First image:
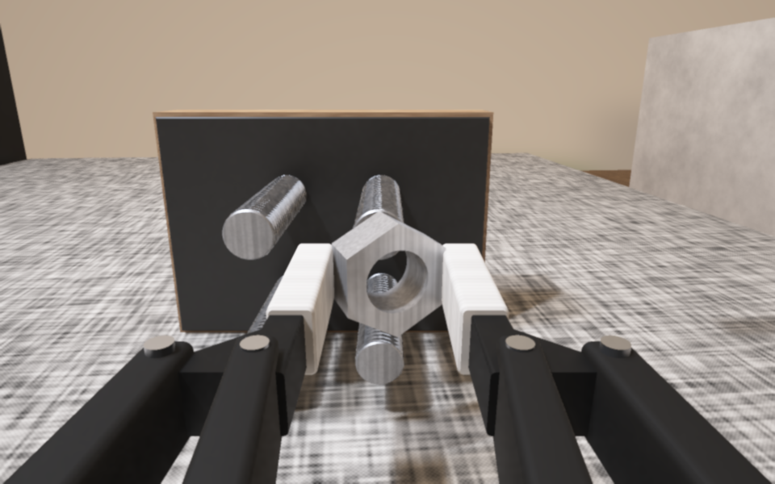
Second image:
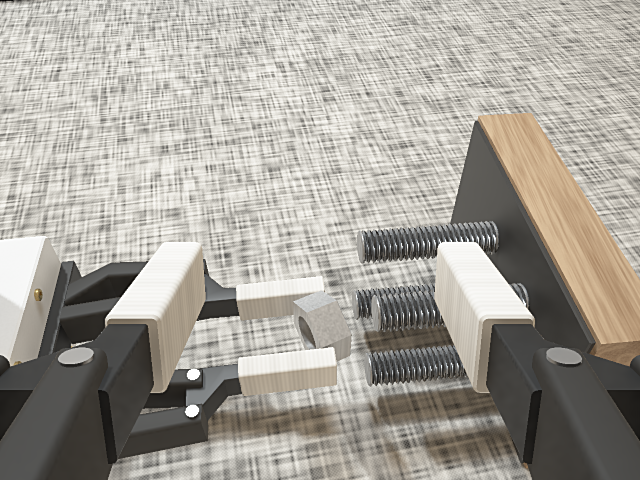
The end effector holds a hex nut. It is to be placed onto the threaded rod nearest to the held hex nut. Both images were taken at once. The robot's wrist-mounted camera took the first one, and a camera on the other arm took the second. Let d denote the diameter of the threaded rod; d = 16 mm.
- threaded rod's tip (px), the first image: [378, 235]
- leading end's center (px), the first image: [378, 264]
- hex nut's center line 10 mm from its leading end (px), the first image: [392, 277]
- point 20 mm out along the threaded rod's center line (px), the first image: [377, 256]
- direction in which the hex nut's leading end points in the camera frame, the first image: [-0.36, -0.28, 0.89]
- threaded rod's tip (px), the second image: [374, 313]
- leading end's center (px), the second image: [336, 322]
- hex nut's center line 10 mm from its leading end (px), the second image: [314, 331]
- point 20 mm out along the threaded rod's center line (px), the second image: [327, 317]
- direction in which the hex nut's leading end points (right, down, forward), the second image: [0.89, -0.33, 0.33]
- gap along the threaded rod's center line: 16 mm
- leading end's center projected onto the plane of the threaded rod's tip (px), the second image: [374, 319]
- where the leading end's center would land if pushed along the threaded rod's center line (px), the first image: [379, 247]
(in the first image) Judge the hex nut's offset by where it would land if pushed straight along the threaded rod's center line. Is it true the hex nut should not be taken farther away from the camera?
Yes
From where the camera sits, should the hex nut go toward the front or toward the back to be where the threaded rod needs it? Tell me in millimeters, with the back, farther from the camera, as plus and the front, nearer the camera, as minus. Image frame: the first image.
-4 mm
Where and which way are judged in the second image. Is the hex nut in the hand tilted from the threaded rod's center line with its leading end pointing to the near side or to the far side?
far side
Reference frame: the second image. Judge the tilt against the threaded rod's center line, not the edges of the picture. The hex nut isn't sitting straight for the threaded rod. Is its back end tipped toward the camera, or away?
Toward
